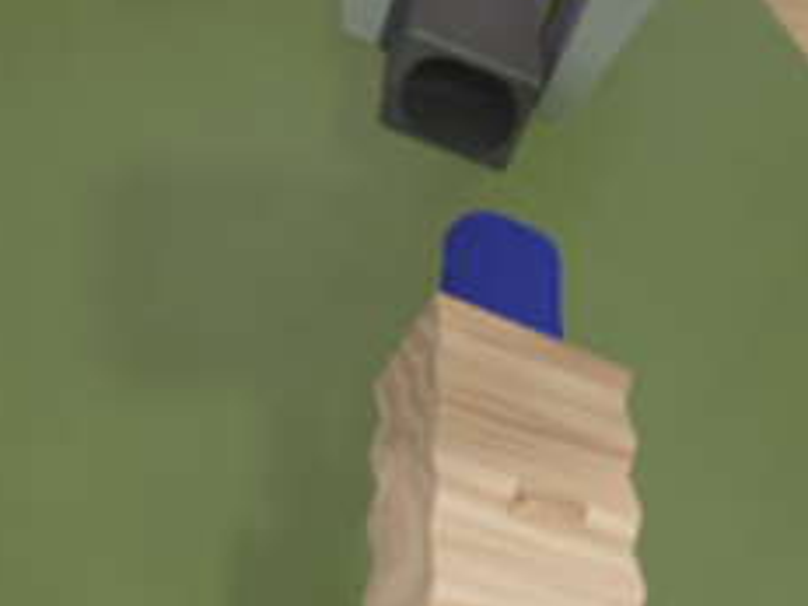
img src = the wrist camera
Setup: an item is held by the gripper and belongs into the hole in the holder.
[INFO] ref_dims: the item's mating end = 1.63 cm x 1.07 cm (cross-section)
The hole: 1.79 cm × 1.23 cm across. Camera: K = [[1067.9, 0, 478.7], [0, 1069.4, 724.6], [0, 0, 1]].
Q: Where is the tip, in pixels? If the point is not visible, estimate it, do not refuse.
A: (501, 250)
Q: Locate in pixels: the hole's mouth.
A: (459, 106)
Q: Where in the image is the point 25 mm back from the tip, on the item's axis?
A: (501, 405)
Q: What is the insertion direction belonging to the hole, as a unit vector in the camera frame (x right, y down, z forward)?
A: [0.01, -0.88, 0.48]
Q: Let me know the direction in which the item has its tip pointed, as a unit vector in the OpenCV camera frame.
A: [0.01, -0.93, 0.37]
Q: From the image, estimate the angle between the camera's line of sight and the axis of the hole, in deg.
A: 31
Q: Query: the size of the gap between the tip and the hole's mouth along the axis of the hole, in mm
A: 30
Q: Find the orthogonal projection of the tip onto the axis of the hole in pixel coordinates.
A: (454, 244)
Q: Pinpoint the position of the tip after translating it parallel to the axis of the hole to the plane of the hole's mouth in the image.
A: (502, 112)
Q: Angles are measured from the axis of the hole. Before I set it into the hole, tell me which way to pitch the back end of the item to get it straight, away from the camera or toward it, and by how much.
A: Toward the camera by 7°
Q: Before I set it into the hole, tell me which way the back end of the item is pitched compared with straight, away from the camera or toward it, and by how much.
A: Away from the camera by 7°
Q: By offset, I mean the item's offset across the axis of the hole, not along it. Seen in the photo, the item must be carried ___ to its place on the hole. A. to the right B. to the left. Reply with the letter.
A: B
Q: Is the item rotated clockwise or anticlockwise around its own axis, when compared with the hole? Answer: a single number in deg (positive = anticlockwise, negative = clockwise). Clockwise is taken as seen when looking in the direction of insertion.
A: -6
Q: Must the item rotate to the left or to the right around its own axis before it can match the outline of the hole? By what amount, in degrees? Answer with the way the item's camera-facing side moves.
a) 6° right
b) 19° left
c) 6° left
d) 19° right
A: c
